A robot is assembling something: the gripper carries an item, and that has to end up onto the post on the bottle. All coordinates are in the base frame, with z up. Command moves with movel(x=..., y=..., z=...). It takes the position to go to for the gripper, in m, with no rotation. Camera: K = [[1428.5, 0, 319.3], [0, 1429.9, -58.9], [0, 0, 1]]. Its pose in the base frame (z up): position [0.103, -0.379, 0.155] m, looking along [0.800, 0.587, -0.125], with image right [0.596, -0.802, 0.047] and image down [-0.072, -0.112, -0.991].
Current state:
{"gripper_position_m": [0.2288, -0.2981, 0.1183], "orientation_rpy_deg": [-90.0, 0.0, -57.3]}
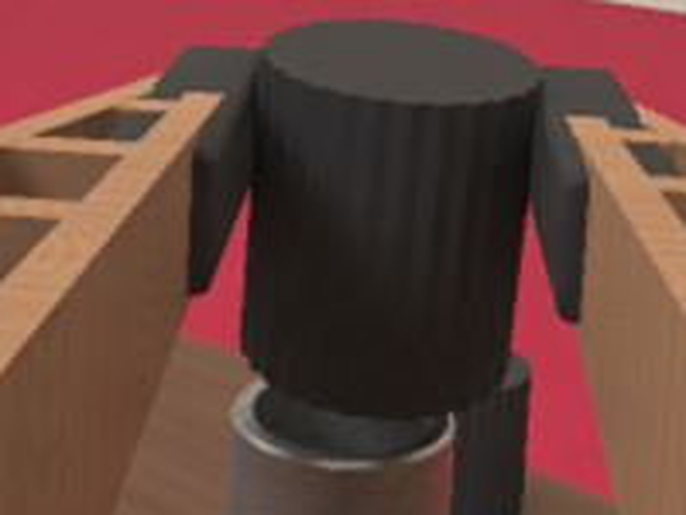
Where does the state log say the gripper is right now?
[0.2288, -0.2981, 0.1183]

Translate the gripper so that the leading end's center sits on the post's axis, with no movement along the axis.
movel(x=0.2237, y=-0.2982, z=0.1183)
